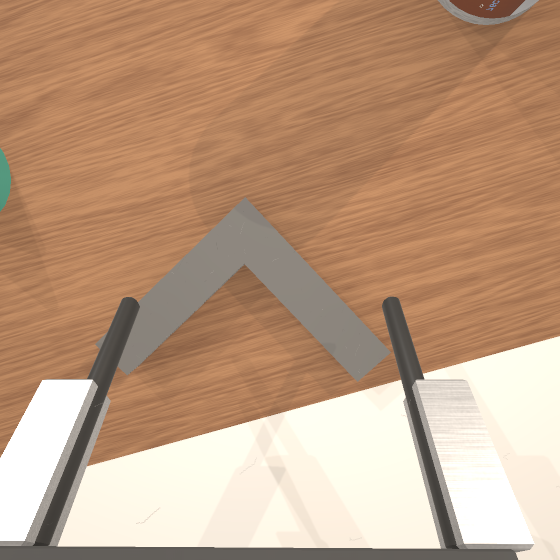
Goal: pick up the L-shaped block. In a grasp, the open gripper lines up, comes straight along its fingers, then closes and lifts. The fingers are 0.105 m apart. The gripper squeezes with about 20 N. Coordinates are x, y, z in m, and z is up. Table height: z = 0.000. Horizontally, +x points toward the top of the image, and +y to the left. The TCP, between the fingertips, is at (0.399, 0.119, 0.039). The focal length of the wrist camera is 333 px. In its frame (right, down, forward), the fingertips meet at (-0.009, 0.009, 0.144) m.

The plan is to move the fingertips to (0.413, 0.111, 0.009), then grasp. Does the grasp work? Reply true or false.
false

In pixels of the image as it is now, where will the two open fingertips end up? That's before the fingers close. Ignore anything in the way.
(178, 264) and (380, 264)

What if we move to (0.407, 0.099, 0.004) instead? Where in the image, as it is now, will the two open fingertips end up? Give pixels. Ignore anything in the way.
(202, 275) and (399, 274)
